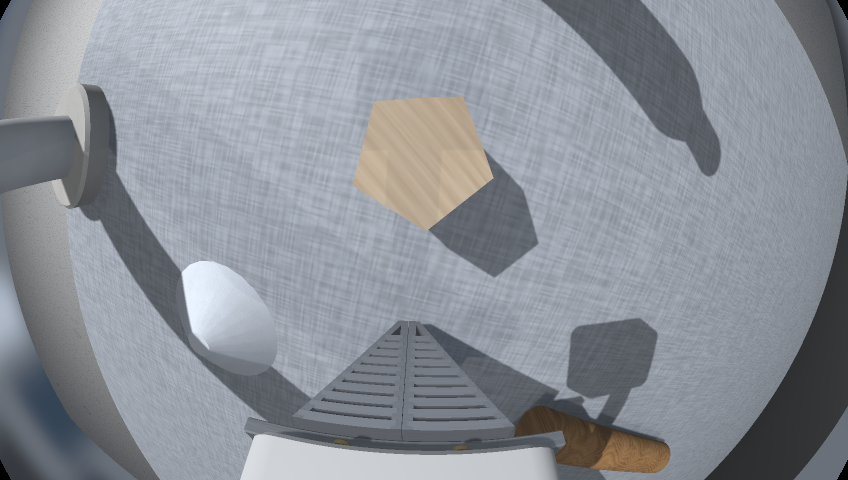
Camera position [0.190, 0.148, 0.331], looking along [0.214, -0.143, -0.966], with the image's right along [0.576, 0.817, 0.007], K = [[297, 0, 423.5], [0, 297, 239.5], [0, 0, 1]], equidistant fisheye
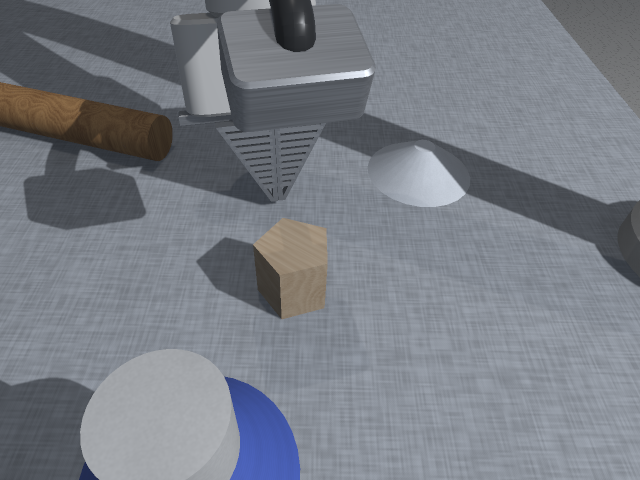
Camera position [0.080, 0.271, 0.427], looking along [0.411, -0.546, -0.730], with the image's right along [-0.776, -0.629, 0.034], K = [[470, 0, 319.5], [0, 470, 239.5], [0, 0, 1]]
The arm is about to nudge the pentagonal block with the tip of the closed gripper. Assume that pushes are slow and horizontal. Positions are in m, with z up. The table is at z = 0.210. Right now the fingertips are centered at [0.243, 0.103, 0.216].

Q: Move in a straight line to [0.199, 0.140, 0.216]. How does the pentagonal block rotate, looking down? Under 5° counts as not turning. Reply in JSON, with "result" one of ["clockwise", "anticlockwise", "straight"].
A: {"result": "straight"}

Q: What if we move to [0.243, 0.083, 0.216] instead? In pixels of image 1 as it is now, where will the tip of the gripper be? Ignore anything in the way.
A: [374, 344]
